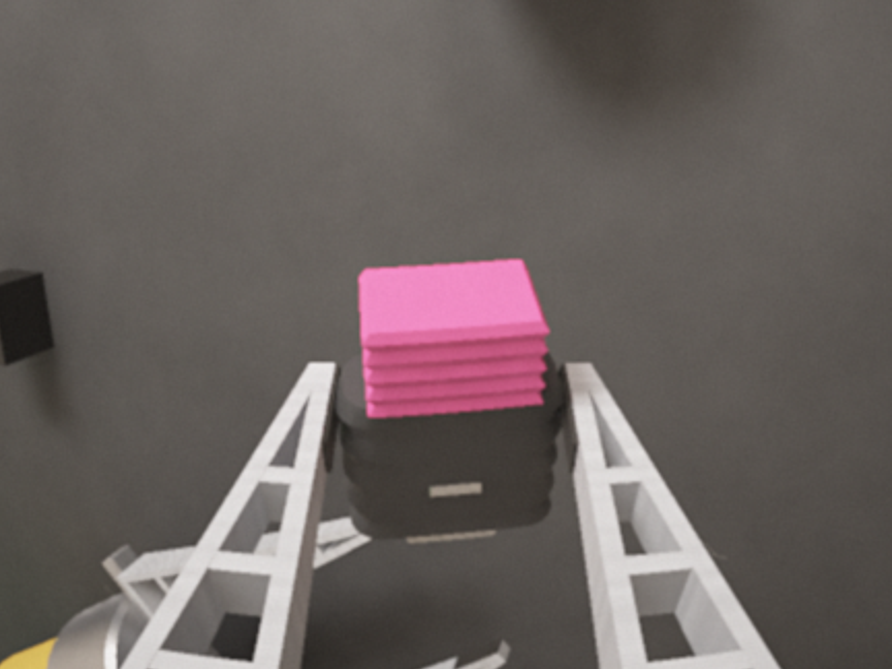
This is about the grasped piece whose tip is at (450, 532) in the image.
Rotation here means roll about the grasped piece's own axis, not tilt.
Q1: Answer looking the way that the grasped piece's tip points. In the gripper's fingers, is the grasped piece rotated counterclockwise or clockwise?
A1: Counterclockwise
